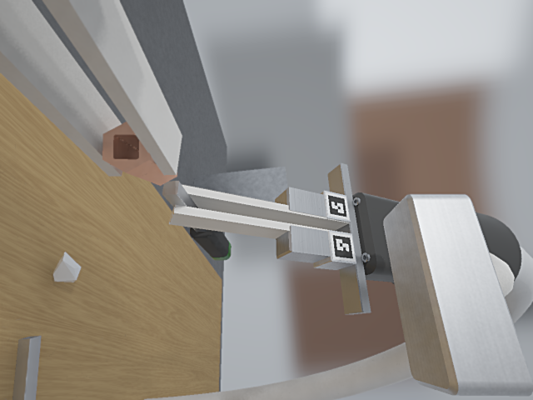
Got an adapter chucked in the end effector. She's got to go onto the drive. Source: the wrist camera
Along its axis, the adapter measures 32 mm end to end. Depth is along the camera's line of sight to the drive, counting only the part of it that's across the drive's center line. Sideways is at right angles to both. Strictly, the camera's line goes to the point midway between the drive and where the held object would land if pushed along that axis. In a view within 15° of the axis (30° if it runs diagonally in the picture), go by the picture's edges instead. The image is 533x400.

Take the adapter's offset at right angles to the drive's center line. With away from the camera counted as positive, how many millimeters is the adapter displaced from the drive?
2.5 mm
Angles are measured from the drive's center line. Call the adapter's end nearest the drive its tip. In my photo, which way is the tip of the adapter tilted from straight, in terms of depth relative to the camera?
Away from the camera
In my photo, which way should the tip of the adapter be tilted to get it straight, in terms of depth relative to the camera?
Toward the camera
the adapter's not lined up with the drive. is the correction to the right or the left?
to the left
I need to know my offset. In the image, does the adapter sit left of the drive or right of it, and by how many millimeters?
Right of it, 1.9 mm
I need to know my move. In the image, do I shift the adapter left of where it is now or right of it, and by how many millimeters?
Left of it, 1.9 mm
